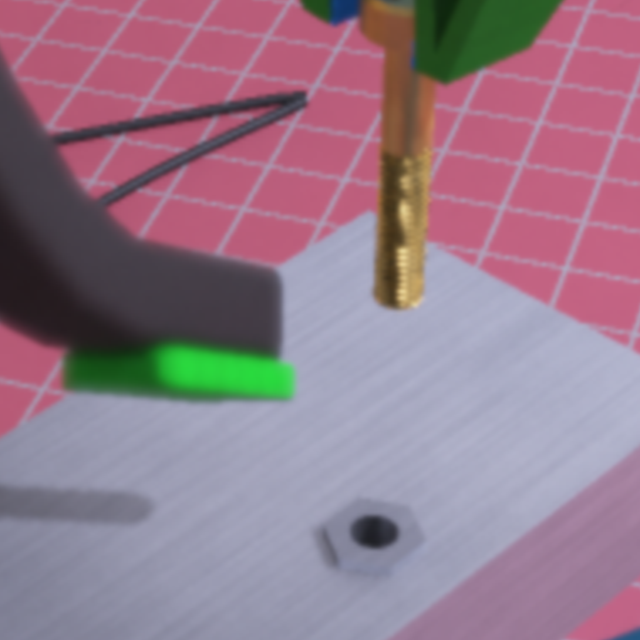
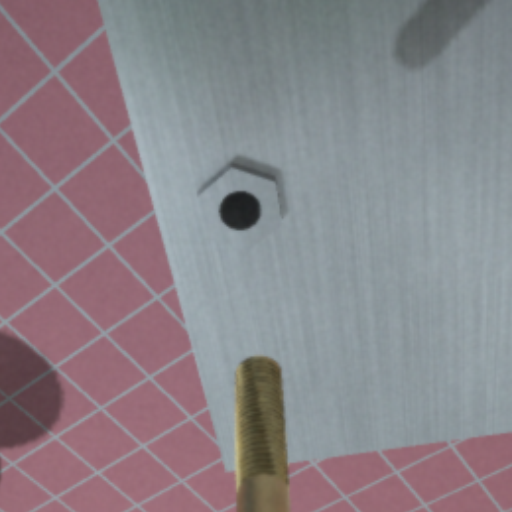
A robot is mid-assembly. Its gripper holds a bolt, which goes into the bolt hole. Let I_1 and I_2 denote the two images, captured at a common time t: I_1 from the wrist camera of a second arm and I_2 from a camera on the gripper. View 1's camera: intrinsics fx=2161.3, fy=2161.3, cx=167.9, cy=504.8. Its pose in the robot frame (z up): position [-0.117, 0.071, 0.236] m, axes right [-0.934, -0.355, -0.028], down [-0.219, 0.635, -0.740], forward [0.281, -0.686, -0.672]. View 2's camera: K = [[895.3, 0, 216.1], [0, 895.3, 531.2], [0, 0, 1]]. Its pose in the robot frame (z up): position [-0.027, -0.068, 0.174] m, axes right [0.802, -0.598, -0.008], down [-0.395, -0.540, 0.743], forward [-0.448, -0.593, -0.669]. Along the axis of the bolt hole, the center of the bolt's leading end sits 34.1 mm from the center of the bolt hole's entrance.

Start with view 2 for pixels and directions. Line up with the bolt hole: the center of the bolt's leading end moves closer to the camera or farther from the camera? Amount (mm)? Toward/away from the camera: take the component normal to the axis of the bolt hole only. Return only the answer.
3 mm closer
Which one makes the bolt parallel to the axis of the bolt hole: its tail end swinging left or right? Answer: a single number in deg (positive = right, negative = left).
0
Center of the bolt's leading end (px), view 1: [397, 296]
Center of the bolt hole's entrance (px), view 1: [374, 531]
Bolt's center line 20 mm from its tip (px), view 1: [405, 150]
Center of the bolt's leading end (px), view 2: [258, 373]
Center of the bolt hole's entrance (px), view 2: [240, 210]
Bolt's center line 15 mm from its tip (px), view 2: [261, 455]
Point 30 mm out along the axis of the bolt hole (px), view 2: [242, 331]
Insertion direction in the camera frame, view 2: [0.01, -0.74, 0.67]
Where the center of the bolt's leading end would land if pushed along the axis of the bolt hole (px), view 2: [253, 231]
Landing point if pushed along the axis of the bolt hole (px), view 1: [386, 512]
